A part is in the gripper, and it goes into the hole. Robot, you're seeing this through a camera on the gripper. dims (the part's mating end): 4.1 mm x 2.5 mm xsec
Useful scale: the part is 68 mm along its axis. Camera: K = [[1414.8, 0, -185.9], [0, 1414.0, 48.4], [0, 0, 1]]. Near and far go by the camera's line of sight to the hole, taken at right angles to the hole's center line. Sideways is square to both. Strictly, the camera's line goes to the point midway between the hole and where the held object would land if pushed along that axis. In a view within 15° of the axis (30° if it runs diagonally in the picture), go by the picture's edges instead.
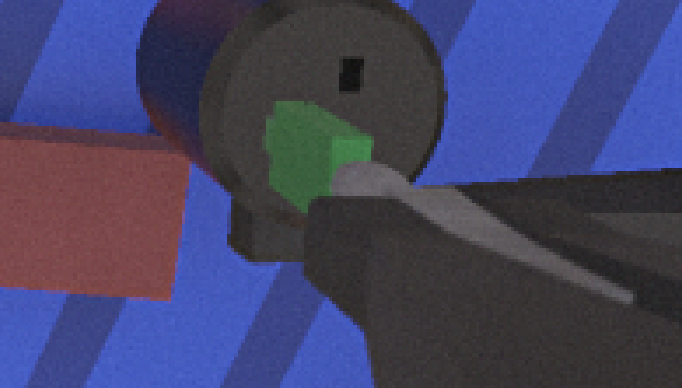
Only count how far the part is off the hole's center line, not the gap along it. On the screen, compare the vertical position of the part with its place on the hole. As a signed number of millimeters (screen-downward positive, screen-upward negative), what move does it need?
-11.3 mm

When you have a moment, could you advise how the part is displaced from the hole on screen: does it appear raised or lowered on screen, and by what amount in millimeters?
Lowered, 11.3 mm

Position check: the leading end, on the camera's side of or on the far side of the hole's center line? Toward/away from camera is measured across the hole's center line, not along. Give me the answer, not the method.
Camera's side

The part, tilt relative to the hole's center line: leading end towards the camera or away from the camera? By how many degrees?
Away, 1 deg

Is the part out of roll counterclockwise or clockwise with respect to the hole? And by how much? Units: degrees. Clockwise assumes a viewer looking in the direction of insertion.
Can't tell exactly from this view: probably between 6 deg clockwise and 23 deg counterclockwise. A closer look or another angle would help.

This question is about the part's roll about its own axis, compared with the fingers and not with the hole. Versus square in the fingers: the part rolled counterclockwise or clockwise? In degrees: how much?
Can't tell exactly from this view: somewhere between 12 deg clockwise and 17 deg counterclockwise. A closer look or another angle would help.

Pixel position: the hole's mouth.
(351, 75)

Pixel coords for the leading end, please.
(274, 132)

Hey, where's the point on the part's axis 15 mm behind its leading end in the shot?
(320, 164)

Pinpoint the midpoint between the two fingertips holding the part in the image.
(431, 238)

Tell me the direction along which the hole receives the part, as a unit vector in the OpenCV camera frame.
[-0.04, -0.18, 0.98]

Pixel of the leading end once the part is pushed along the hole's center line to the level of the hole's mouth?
(231, 104)
